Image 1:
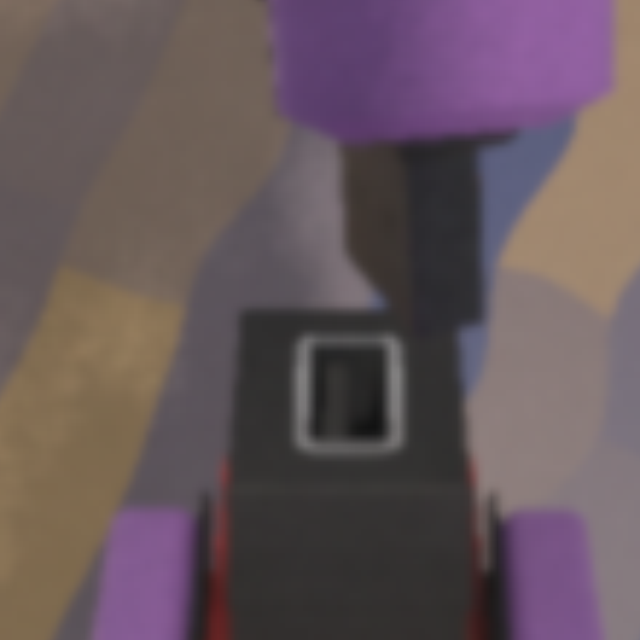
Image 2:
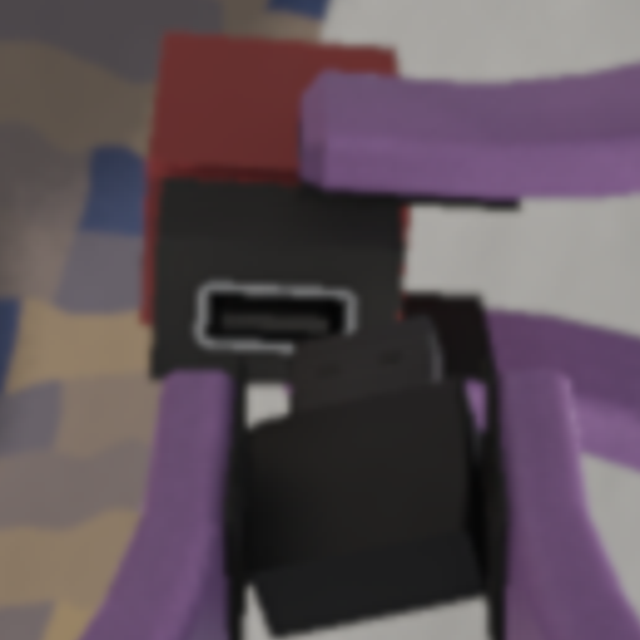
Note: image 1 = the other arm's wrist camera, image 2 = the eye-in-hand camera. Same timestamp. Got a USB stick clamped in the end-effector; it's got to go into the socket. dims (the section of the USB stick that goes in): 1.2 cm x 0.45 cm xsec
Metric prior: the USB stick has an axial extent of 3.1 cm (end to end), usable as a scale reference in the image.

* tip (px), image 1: (413,291)
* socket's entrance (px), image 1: (349,391)
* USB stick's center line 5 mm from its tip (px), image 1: (409,214)
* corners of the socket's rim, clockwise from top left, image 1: (309,341), (388,341), (391,444), (306,444)
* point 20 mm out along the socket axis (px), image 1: (349,105)
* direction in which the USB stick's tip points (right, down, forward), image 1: [0.05, 0.89, 0.44]
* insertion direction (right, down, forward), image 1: [0.00, 0.88, 0.48]
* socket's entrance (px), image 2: (276,318)
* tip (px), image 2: (366,349)
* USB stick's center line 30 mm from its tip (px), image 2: (366,575)
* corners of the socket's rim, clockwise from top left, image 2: (206,289), (349,297), (344,347), (203,340)
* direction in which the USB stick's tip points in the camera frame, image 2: [-0.01, -0.48, 0.88]
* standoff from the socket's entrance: 11.3 mm
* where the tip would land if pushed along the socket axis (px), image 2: (360,286)
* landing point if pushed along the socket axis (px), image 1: (411,453)
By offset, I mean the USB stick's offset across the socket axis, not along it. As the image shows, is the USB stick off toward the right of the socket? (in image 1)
Yes
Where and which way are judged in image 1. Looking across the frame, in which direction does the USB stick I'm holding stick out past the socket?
To the right.
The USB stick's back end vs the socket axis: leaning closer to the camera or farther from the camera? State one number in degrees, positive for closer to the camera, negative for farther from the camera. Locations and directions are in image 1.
-2
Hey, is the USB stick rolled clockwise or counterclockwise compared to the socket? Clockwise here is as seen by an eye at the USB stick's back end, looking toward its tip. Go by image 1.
counterclockwise
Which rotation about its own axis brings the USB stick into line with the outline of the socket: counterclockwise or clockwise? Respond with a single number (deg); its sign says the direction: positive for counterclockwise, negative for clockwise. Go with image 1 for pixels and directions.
-20
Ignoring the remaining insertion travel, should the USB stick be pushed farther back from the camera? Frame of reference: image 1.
Yes.
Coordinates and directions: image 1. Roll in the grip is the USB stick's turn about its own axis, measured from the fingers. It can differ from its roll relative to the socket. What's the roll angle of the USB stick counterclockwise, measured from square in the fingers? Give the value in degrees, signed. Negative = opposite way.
15
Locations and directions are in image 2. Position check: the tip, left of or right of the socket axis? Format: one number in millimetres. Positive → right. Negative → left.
7.7
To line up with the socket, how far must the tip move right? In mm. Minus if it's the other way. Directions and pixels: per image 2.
-7.7
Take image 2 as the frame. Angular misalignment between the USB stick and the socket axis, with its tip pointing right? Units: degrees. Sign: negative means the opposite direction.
2
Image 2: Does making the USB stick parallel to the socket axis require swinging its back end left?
no
